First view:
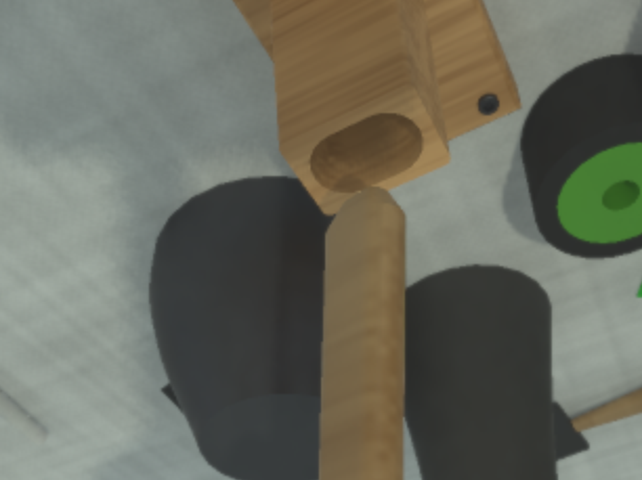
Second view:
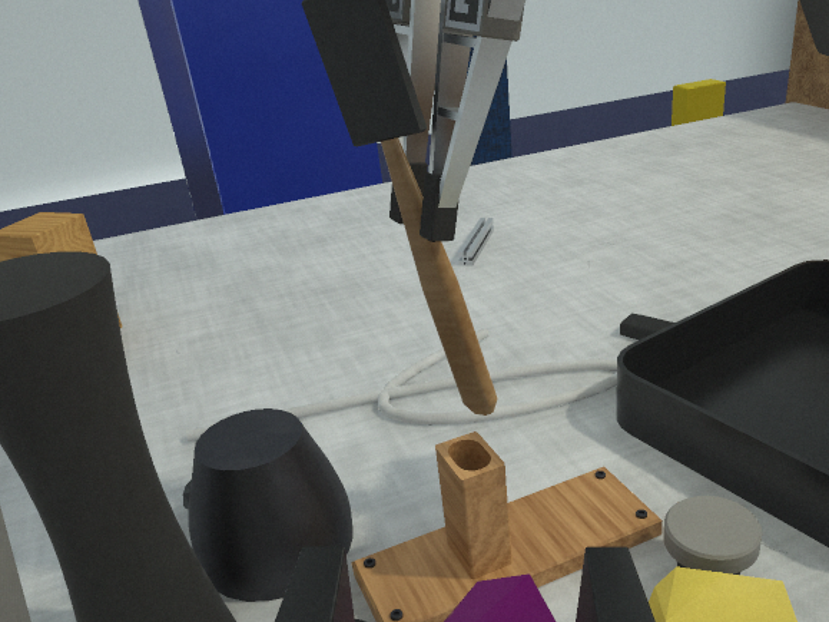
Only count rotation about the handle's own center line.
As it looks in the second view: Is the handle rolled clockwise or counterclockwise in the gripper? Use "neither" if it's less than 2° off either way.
counterclockwise
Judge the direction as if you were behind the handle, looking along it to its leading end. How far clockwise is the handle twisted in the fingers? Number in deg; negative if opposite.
-16
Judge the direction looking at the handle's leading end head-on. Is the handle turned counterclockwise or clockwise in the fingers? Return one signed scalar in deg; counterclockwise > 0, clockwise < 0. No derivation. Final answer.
-16
